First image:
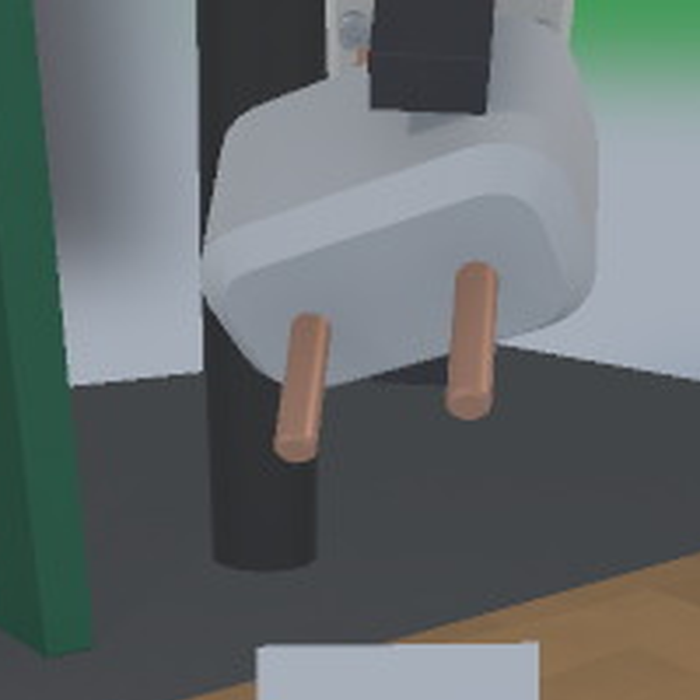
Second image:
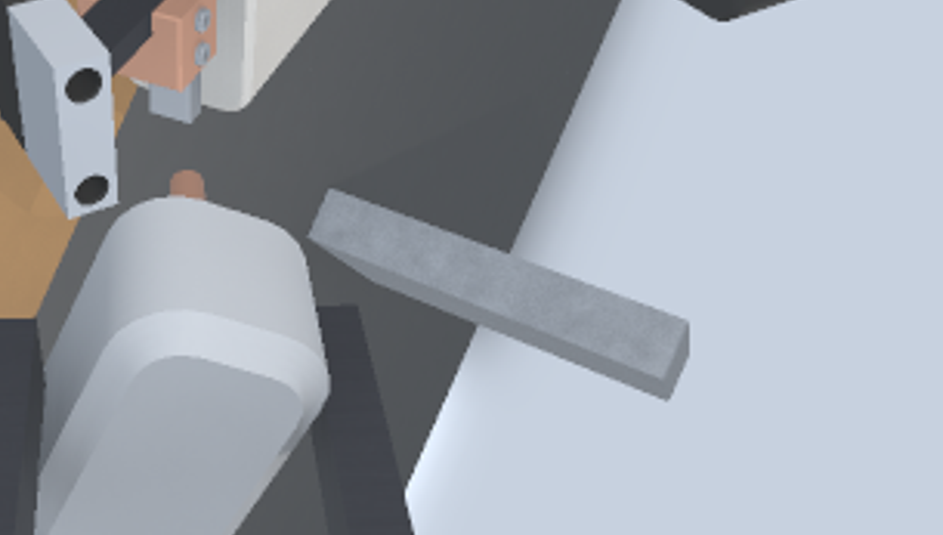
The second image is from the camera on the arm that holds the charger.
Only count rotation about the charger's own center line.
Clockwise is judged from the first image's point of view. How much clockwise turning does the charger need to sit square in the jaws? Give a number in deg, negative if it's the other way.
24.2
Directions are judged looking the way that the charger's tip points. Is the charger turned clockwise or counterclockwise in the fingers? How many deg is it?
Clockwise, 24.2°
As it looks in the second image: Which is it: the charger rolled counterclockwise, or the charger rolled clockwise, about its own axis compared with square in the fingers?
Clockwise
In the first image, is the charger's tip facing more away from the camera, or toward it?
Toward
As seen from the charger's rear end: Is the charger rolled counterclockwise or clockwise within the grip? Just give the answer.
Clockwise
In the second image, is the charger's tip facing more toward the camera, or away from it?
Away
